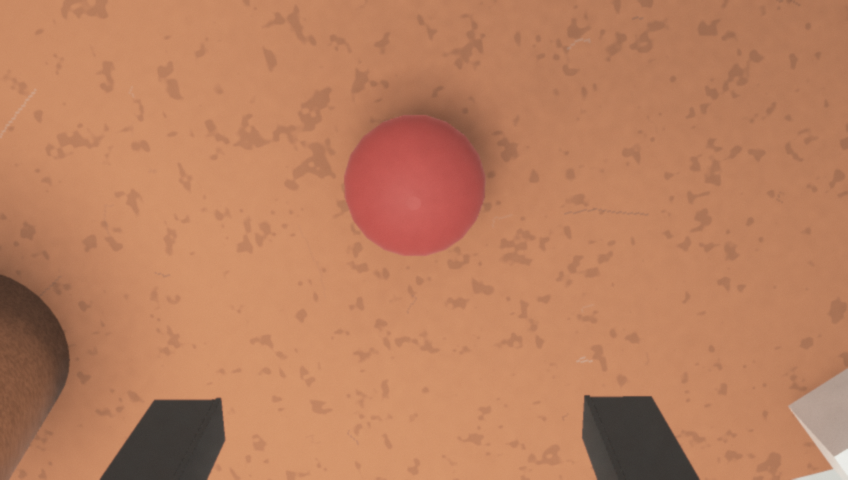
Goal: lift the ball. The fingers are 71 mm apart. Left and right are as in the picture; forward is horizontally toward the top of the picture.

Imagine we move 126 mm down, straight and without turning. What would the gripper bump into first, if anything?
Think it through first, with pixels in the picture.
Path of the gripper's tip: (403, 417) to (412, 234)
Height above the table: 116 mm to -10 mm
After 116 mm, a finger hits the table at (518, 229).
Answer: The table

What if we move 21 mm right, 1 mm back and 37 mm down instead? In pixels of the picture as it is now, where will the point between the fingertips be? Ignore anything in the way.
(492, 343)

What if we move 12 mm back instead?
(403, 467)
